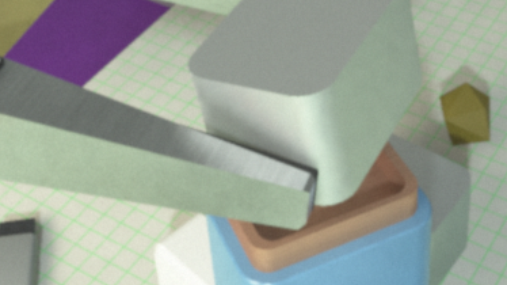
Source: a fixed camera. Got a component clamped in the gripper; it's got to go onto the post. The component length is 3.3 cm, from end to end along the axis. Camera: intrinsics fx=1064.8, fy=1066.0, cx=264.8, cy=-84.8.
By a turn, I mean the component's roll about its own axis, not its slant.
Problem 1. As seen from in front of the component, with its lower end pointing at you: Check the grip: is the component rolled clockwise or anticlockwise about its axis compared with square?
anticlockwise
